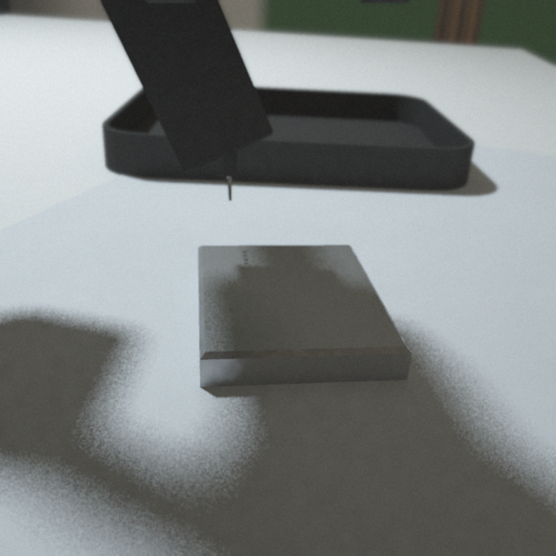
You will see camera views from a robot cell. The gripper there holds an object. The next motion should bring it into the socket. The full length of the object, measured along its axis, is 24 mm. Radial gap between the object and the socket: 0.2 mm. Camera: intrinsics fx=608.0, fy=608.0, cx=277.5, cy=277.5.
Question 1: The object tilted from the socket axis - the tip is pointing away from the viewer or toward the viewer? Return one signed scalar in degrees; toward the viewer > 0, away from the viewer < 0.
-5
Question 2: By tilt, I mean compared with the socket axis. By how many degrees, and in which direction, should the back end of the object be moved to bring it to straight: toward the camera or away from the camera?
5°, away from the camera
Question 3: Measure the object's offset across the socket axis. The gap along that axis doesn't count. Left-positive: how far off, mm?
4.7 mm
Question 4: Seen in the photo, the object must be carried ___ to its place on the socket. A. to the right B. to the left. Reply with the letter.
A
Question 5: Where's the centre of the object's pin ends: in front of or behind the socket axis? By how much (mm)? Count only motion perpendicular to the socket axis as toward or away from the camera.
In front, 0.8 mm
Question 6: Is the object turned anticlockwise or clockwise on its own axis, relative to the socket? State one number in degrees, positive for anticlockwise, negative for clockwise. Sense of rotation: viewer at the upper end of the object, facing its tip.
-1
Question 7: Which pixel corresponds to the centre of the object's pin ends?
(229, 193)
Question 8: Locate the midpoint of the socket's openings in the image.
(245, 257)
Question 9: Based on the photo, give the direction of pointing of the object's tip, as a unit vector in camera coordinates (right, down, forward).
[-0.03, 0.85, 0.53]
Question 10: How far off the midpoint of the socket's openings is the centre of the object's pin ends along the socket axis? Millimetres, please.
18.7 mm
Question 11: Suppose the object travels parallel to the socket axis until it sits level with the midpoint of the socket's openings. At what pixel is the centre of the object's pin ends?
(228, 258)
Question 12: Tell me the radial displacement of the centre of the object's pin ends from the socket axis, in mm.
4.8 mm
